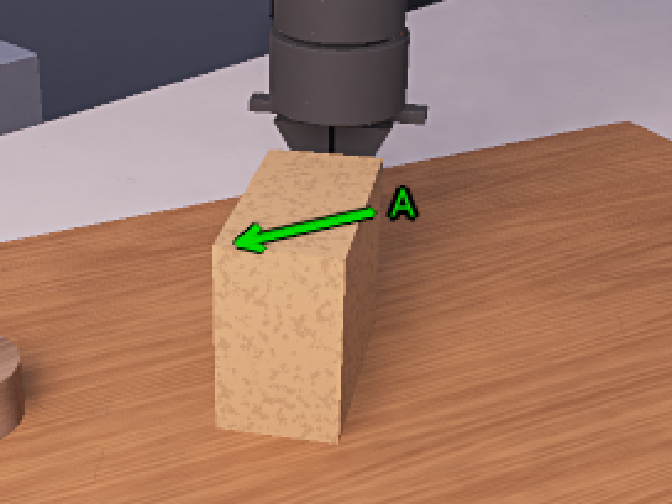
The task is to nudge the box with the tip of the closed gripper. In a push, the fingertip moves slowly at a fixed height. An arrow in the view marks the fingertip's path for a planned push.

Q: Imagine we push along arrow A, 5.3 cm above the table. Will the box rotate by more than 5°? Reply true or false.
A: true
